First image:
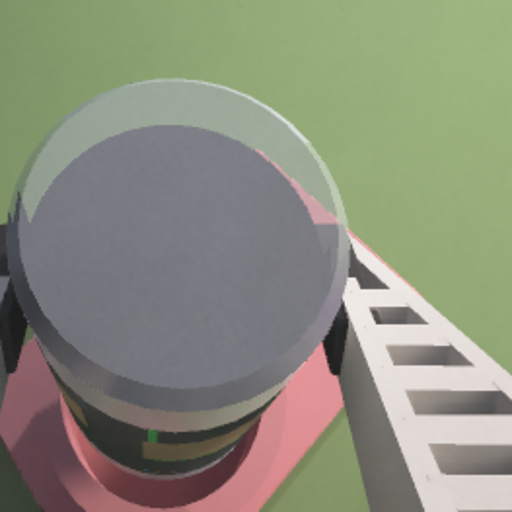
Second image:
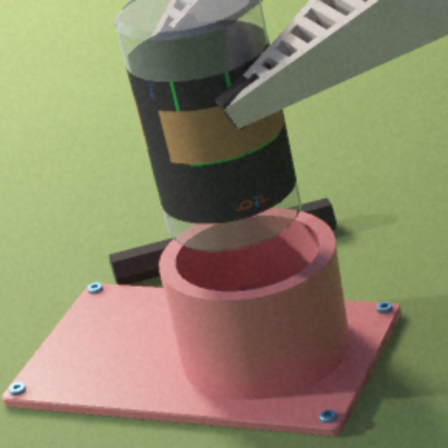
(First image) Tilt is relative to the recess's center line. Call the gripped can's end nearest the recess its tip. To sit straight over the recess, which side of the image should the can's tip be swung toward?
Right

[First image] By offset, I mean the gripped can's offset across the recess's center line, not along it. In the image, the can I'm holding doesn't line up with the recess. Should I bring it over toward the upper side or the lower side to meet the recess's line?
lower

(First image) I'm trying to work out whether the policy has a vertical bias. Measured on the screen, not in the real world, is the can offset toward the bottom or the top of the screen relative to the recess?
Top

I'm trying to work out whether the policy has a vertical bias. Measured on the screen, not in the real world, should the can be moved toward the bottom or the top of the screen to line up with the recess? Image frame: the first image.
Bottom
